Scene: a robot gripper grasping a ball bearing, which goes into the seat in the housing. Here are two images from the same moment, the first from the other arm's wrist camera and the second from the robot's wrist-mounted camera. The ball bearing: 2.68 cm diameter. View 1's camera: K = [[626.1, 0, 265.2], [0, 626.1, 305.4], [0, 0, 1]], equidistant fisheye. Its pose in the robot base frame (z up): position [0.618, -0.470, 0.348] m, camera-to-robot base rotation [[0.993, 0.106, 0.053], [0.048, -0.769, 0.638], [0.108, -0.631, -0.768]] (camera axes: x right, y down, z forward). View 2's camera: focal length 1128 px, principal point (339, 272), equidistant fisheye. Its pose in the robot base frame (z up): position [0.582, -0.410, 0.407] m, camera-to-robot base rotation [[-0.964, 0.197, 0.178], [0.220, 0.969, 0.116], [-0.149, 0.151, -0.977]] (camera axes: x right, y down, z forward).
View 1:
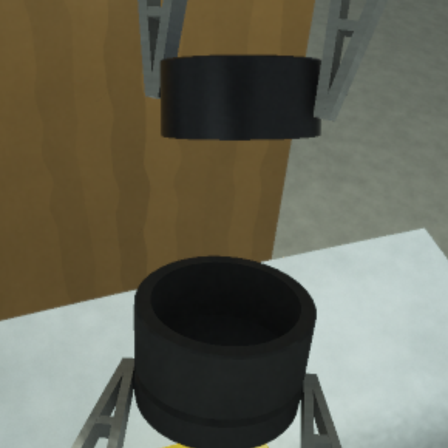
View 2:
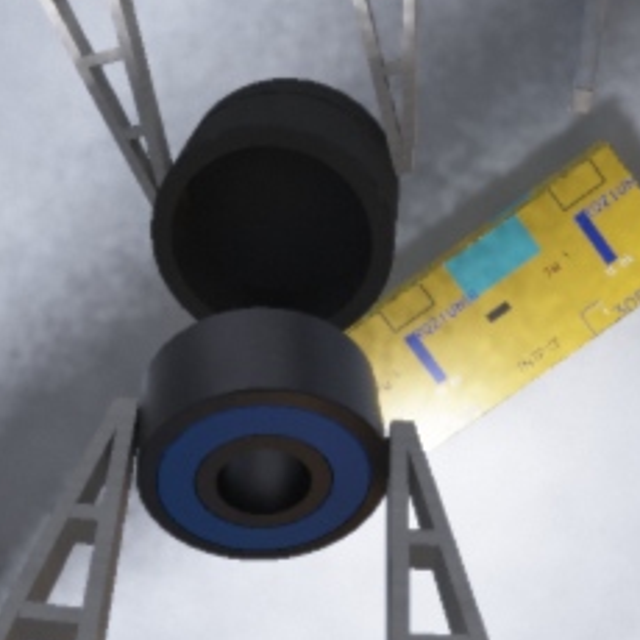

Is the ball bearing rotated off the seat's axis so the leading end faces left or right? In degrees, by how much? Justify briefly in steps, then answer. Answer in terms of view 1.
Leading end at (240, 133)
10 mm back along its center line: (240, 74)
If it were straight, that would be at (247, 76)
The difference has a component of 6.6 px left
At about 6.1 px/mm, that's 6.6 / 6.1 = 1.1 mm
Its back end leans asin(1.1 / 10) = 6° that way, so its leading end points right
Final answer: right, 6°

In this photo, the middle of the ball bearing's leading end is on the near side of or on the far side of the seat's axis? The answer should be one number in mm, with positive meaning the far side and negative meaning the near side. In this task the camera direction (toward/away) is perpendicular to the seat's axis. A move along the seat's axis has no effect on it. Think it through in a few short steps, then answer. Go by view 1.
View 1: leading end at (240, 133), seat at (226, 300)
View 2: leading end at (259, 400), seat at (270, 242)
Let g be the gap along the axis, d the offset away from view 1's camera, and s the offset to the right in view 1
s ≈ -0.5 mm
In view 1 it looks 28.0 mm out along the axis: 0.84 g + 0.55 d = 28.0
In view 2 it looks 4.3 mm across the axis (right is positive): 0.55 d - 0.83 s = 4.3
Solving: g = 28.7 mm, d = 7.1 mm
Final answer: 7.1

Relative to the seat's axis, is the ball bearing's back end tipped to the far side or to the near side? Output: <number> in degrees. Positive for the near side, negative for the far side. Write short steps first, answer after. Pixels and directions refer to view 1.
If it were straight, the ball bearing would be seen about 72° from end-on
It's seen about 86° from end-on
Its back end leans 86 - 72 = 14° to the far side, so its leading end points to the near side
Final answer: -14

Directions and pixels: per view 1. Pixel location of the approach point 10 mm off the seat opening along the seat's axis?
(231, 251)

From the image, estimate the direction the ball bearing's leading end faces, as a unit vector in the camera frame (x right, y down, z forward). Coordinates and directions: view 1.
[-0.01, 0.94, 0.34]

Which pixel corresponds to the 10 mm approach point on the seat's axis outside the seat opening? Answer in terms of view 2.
(259, 274)

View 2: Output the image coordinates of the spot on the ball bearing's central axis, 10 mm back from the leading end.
(262, 464)

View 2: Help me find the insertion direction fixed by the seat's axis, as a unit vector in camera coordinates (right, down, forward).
[0.08, -0.43, 0.90]

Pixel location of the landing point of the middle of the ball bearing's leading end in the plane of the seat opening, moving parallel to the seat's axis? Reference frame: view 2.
(289, 288)

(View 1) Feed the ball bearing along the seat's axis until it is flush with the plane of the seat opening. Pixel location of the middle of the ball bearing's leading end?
(225, 279)

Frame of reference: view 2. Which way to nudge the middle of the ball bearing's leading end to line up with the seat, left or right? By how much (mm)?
left, 4.1 mm
